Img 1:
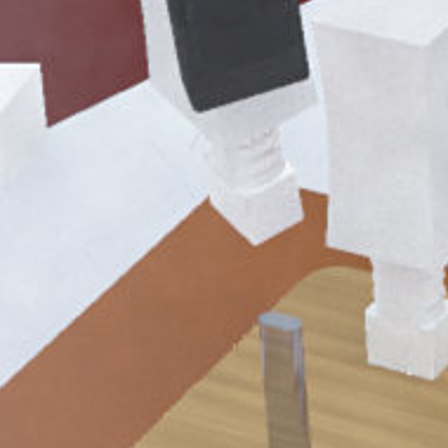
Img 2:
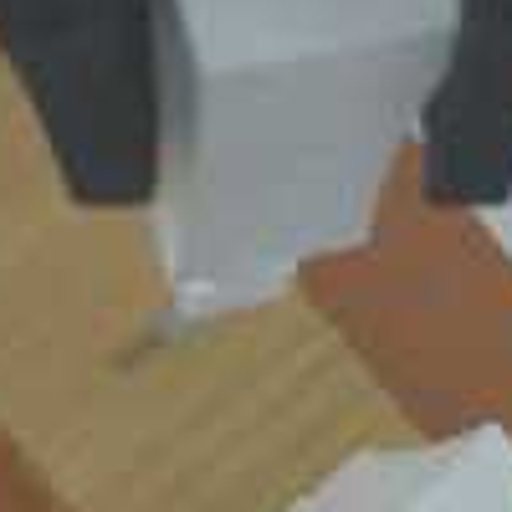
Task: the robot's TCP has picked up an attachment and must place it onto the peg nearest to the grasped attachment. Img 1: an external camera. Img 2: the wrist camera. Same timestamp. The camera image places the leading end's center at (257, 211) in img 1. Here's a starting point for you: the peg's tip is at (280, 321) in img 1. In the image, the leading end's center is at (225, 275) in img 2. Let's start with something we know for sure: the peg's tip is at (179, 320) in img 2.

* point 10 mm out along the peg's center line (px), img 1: (275, 263)
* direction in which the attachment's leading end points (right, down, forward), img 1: [0.05, 0.75, 0.66]
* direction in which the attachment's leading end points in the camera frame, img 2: [-0.13, 0.32, 0.94]
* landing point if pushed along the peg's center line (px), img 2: (186, 306)
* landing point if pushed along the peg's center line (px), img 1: (266, 321)
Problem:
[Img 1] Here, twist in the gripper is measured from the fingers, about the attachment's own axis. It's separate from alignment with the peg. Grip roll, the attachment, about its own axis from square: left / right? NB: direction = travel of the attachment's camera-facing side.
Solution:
right
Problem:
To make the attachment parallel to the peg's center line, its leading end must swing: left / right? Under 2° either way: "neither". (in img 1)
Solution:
left
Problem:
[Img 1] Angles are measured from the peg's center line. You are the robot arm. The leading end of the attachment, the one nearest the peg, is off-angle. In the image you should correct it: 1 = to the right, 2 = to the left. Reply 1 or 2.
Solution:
2
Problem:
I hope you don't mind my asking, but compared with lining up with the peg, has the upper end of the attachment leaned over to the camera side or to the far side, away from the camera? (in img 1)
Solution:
Camera side
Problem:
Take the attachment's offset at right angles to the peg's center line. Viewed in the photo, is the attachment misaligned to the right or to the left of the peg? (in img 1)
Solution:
Left
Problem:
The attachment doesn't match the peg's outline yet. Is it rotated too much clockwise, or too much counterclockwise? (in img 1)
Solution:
It's rotated too much clockwise.
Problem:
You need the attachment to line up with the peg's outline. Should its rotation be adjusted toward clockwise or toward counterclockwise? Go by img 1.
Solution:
It should be adjusted toward counterclockwise.
